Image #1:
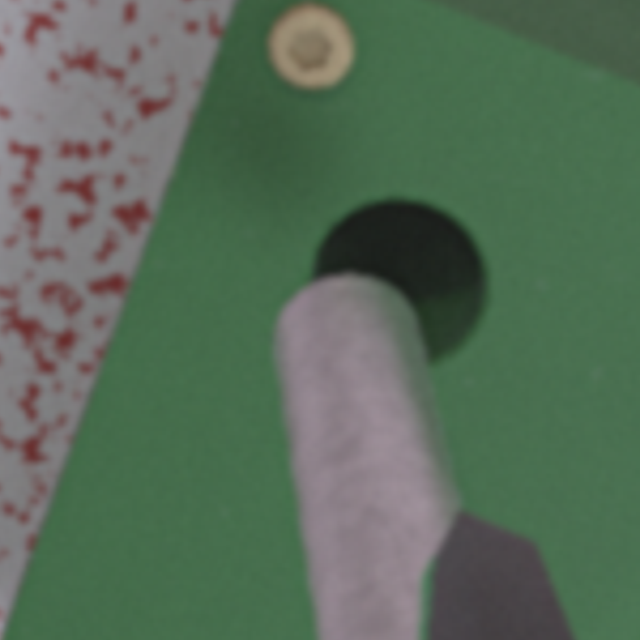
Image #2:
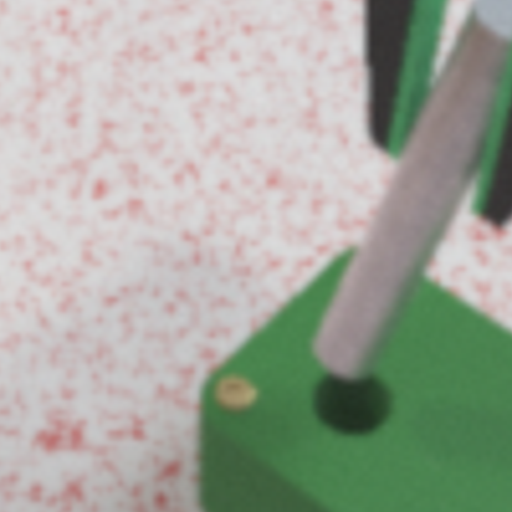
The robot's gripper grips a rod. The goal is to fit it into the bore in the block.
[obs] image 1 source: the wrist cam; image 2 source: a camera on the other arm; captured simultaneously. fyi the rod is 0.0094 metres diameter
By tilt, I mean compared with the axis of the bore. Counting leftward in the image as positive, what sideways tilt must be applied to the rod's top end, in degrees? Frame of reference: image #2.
11°
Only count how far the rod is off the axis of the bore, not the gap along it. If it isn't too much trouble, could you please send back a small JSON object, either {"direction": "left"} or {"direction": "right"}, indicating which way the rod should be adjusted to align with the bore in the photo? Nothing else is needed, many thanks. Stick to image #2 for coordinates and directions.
{"direction": "right"}
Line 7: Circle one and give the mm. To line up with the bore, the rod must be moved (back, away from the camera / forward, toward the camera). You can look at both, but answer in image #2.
Back, away from the camera, 3 mm
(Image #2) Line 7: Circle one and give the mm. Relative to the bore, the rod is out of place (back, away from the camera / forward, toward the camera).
Forward, toward the camera, 3 mm
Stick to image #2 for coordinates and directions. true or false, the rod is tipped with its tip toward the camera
true
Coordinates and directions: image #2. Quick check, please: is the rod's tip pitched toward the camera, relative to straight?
Yes
